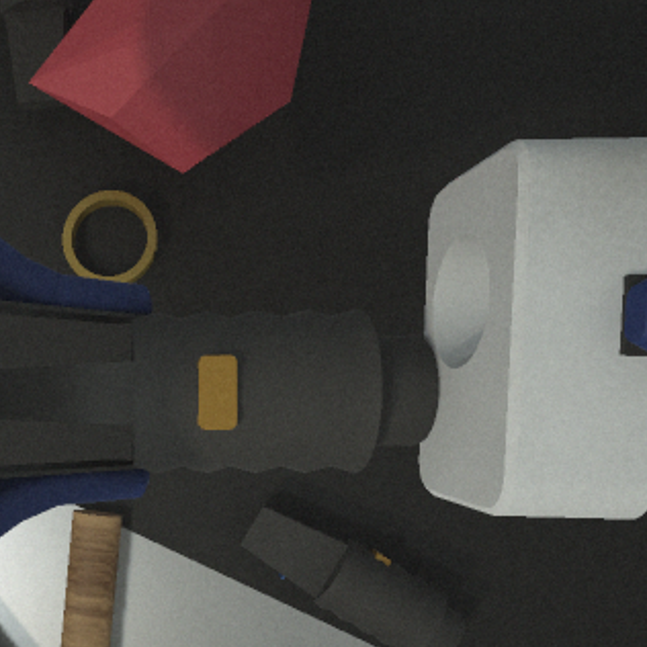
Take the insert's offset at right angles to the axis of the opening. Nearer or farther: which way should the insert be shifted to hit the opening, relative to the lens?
Nearer

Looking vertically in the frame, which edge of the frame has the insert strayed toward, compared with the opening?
The bottom edge

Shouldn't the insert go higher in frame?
Yes

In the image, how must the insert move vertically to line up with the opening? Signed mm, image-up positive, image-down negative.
+12.5 mm
